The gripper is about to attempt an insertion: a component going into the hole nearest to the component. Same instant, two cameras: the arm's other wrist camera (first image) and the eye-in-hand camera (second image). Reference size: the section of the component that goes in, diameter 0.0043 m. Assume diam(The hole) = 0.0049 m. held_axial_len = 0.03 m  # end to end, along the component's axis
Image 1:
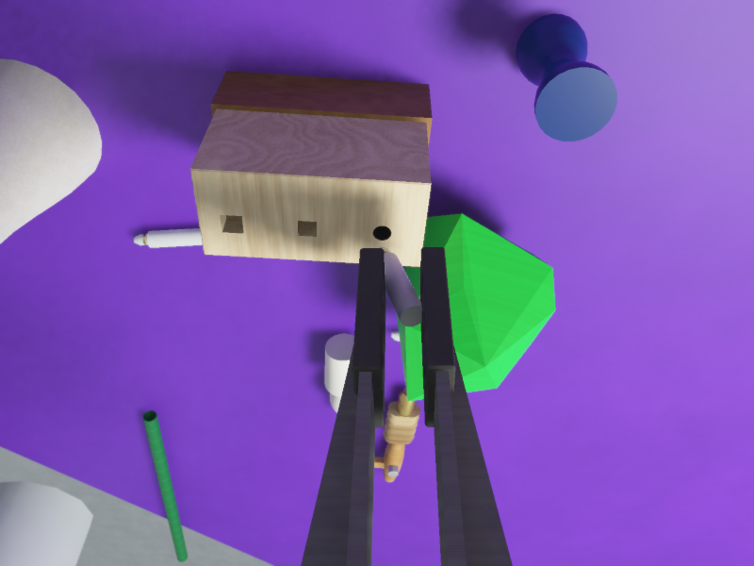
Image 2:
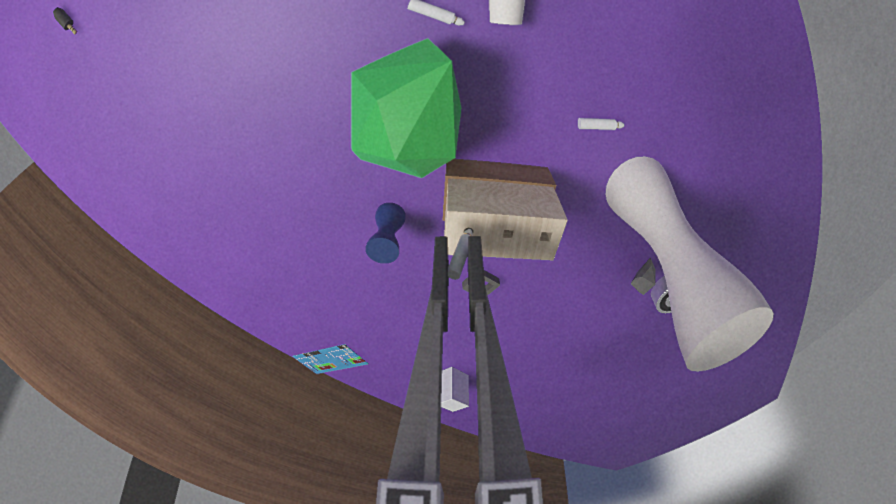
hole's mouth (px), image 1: (382, 233)
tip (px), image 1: (381, 249)
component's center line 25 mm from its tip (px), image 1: (407, 304)
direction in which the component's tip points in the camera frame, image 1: [-0.26, -0.57, 0.78]
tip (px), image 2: (469, 230)
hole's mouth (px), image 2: (468, 231)
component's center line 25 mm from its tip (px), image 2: (455, 267)
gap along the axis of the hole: 3.2 mm
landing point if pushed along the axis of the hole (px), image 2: (469, 226)
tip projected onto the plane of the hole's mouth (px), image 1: (381, 242)
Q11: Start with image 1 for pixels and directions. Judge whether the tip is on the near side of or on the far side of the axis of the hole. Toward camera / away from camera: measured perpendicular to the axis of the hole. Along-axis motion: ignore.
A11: far side
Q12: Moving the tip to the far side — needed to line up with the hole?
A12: no
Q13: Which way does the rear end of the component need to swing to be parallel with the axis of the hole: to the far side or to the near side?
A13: far side
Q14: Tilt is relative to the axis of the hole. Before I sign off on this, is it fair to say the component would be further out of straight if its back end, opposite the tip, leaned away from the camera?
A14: No
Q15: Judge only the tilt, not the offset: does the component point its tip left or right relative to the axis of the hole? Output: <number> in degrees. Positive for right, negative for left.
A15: -16
